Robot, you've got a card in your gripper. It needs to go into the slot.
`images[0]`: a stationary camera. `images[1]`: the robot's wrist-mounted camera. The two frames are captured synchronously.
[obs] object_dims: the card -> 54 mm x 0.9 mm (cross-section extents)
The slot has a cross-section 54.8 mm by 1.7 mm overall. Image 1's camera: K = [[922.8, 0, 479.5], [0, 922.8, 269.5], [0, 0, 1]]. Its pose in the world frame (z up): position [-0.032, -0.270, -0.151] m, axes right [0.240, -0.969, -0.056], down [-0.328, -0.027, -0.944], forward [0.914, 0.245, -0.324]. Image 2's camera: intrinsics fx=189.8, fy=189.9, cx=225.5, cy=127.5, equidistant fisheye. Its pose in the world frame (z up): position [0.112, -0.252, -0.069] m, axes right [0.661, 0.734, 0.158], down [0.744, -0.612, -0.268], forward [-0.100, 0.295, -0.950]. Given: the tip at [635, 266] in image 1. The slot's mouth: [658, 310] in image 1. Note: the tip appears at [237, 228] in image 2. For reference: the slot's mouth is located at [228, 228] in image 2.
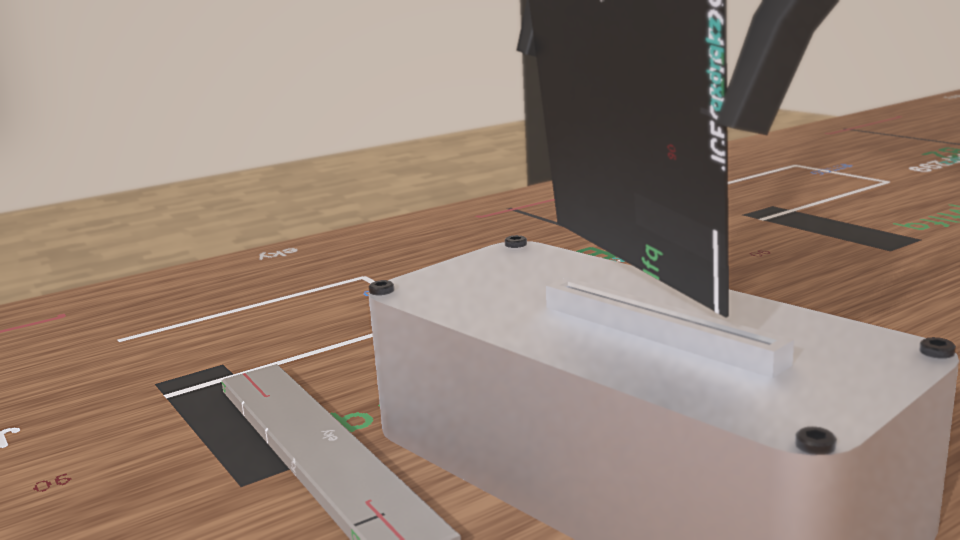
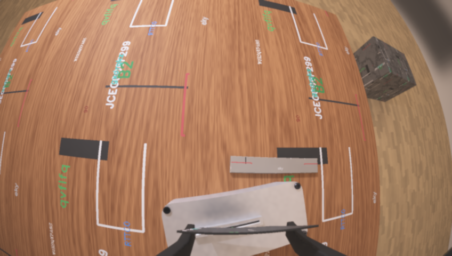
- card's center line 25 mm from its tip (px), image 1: [627, 166]
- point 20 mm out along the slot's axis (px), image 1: [659, 223]
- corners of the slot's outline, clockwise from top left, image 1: [565, 285], [570, 283], [769, 339], [765, 342]
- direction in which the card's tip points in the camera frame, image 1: [0.15, 0.82, 0.55]
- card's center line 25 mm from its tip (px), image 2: [239, 228]
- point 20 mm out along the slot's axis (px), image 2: [233, 234]
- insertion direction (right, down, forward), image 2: [-0.16, 0.27, 0.95]
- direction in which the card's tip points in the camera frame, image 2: [0.00, 0.48, 0.88]
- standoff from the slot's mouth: 9.5 mm
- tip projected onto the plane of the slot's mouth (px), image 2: [234, 225]
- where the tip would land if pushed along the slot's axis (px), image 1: [635, 306]
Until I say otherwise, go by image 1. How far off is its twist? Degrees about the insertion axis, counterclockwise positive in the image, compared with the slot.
-10
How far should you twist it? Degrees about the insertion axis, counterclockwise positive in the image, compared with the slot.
+10
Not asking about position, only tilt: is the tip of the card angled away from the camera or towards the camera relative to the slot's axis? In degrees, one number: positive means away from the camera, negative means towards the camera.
16
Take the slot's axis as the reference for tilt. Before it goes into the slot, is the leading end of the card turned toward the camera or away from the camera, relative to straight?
away
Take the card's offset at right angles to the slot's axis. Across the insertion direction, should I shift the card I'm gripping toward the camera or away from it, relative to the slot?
I should shift it toward the camera.
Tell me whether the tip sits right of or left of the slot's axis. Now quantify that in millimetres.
5.1 mm left
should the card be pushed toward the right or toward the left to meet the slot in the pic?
toward the right
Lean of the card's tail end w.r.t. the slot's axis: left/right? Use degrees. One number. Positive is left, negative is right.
3
